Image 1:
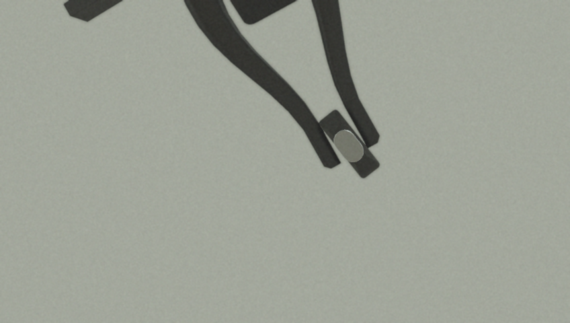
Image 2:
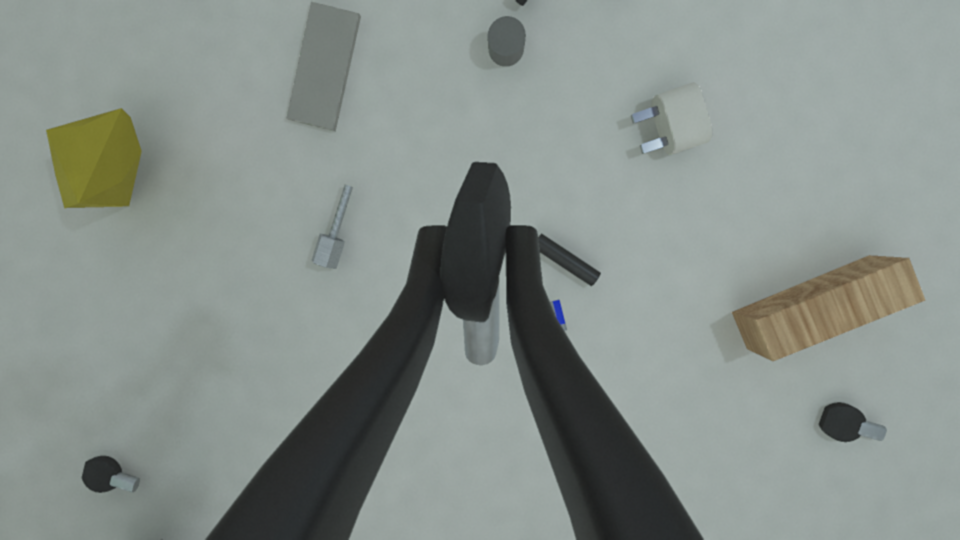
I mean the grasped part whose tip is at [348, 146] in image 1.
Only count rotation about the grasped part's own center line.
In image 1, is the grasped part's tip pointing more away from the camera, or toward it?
Toward
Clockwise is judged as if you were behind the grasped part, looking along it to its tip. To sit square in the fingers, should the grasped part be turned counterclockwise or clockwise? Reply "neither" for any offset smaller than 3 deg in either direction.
Counterclockwise
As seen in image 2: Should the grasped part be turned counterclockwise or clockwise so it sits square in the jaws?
Counterclockwise
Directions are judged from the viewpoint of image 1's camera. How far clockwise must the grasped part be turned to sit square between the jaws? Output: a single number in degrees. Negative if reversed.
9
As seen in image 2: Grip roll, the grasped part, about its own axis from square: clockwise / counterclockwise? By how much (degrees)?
9 deg clockwise
